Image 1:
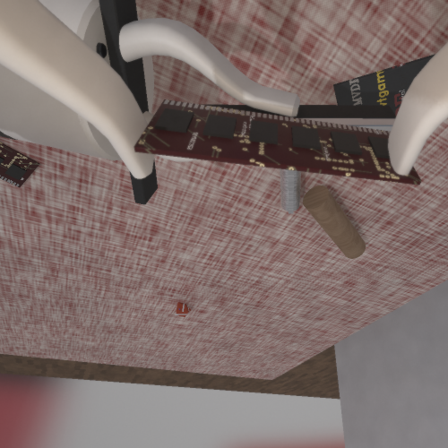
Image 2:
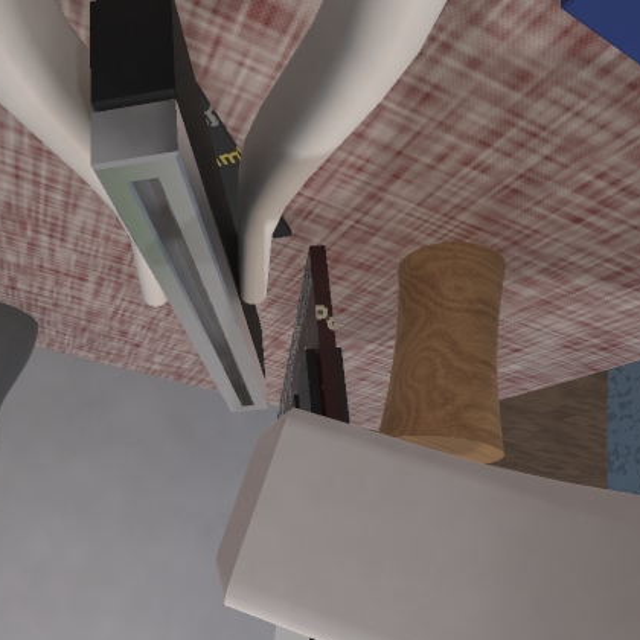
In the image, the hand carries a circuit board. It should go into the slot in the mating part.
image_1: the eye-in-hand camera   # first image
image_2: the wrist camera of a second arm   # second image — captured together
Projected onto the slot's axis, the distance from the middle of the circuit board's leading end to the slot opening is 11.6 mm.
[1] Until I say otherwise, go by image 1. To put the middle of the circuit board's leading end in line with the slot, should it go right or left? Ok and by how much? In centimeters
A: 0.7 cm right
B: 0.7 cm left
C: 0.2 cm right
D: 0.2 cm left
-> C
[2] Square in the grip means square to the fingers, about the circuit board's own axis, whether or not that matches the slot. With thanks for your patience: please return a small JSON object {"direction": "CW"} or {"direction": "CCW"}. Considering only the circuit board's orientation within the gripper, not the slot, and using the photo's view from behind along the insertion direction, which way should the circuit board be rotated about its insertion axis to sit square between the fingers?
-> {"direction": "CCW"}
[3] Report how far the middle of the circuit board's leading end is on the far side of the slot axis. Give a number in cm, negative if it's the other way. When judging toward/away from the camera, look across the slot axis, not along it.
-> -1.2
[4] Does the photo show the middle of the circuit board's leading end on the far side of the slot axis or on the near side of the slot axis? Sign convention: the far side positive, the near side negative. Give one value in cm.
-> -1.2
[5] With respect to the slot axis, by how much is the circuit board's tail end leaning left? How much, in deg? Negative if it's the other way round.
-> 0
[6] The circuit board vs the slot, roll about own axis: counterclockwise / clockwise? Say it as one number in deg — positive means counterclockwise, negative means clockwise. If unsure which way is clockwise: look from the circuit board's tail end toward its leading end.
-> -8
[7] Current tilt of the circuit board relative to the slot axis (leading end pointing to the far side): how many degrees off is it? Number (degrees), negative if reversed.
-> 0
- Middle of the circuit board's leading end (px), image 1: x=284, y=118
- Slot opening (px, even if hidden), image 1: x=291, y=136
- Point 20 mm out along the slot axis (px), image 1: x=293, y=159
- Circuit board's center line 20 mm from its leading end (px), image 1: x=285, y=142
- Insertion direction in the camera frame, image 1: [-0.07, -0.69, 0.72]
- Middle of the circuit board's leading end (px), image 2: x=287, y=387
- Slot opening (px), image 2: x=216, y=338
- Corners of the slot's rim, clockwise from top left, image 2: x=134, y=189, x=158, y=185, x=253, y=405, x=241, y=406
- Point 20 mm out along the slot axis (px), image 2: x=222, y=445
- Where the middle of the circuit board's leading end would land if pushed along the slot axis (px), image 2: x=281, y=324
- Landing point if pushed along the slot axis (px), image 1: x=284, y=106
